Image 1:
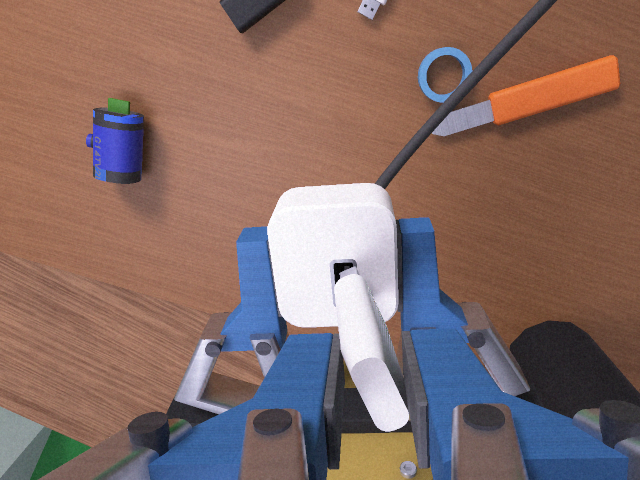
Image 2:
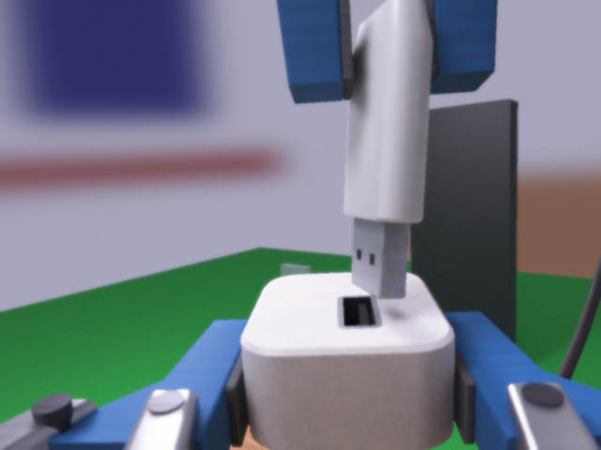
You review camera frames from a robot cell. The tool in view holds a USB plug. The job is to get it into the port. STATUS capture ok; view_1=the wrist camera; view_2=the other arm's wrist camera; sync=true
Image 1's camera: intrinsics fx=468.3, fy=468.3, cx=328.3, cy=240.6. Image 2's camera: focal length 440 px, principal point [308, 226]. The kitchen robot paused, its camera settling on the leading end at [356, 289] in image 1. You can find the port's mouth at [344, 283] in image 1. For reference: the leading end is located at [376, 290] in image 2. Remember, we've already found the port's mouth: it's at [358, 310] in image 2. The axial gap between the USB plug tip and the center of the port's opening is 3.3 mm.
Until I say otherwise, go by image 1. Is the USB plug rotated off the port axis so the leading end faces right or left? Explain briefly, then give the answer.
Leading end at [356, 289]
30 mm back along its center line: [370, 350]
If it were straight, that would be at [357, 367]
The difference has a component of 12.6 px right
At about 5.17 px/mm, that's 12.6 / 5.17 = 2.4 mm
Its tail end leans asin(2.4 / 30) = 5° that way, so its leading end points left
=> Left
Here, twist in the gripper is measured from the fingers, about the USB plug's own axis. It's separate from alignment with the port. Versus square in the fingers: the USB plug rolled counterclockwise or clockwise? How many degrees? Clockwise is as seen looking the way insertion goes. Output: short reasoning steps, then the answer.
Across its leading end, its midline runs from [348, 292] to [364, 285]
Square in the fingers, that would run from [347, 289] to [365, 288]
So it's rolled about 20° counterclockwise
=> Counterclockwise, 20°
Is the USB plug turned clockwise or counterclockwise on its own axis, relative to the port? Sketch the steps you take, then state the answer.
Across its leading end, its midline runs from [348, 292] to [364, 285]
Matched to the port, that would run from [347, 289] to [365, 288]
So it's rolled about 20° counterclockwise
=> Counterclockwise
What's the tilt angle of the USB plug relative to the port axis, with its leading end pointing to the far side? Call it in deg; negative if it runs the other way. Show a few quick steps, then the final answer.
Leading end at [356, 289]
30 mm back along its center line: [370, 350]
If it were straight, that would be at [357, 367]
The difference has a component of 16.4 px to the near side
At about 4.15 px/mm, that's 16.4 / 4.15 = 4.0 mm
Its tail end leans asin(4.0 / 30) = 8° that way, so its leading end points to the far side
=> 8
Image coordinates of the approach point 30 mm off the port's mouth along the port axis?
[341, 357]
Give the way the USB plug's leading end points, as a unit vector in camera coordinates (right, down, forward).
[-0.03, -0.29, 0.96]
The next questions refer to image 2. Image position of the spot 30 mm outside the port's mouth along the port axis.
[350, 127]
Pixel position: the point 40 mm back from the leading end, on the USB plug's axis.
[388, 43]
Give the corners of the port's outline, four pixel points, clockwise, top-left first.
[342, 297], [370, 296], [376, 325], [343, 326]
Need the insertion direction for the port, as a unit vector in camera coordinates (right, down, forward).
[0.06, 0.98, 0.19]
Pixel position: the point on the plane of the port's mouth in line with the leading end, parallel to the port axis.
[376, 309]
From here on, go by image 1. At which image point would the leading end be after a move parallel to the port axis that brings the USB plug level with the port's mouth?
[356, 282]
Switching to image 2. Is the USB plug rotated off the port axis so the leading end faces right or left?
Left
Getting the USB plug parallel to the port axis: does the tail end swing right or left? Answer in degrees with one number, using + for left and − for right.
5
